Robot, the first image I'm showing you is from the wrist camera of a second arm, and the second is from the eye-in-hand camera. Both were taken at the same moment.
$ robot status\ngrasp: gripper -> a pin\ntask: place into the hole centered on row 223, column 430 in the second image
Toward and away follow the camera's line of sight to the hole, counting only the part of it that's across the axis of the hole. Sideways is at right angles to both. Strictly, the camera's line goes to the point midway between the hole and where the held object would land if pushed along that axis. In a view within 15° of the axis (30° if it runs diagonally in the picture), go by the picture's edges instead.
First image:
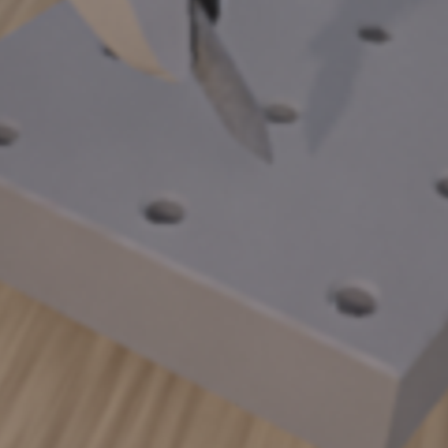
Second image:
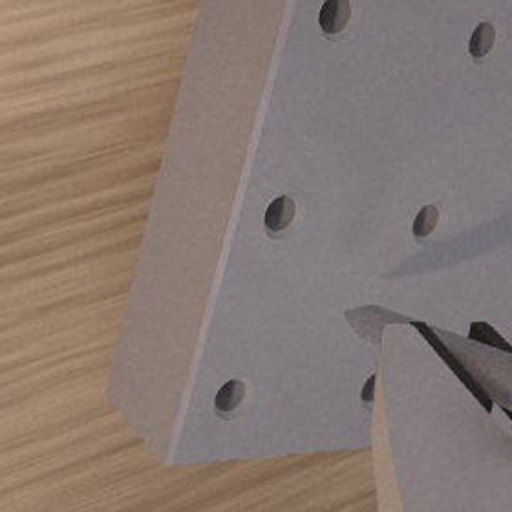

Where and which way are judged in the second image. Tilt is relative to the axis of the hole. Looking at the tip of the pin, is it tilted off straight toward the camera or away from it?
Away
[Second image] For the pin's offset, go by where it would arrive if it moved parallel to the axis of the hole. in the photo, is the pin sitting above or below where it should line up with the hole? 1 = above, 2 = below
2
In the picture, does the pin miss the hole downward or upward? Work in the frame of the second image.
It misses downward in the picture.
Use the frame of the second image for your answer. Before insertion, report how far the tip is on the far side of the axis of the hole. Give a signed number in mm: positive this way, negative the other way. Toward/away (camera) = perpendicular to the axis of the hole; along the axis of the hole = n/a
-17
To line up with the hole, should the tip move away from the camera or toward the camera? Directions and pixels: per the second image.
Away
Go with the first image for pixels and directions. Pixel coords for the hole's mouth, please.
(279, 109)
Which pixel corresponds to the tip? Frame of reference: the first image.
(270, 162)
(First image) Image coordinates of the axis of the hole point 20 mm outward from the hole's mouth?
(289, 1)
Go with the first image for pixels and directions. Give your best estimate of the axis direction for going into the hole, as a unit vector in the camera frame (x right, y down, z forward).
[-0.02, 0.73, 0.68]
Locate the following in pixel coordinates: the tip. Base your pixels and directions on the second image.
(346, 313)
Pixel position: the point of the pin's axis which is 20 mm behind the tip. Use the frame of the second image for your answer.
(417, 343)
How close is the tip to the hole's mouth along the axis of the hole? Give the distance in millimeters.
8 mm
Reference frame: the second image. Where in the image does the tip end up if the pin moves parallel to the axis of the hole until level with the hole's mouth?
(307, 287)
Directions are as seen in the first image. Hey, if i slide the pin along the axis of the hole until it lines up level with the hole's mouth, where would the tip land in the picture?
(266, 209)
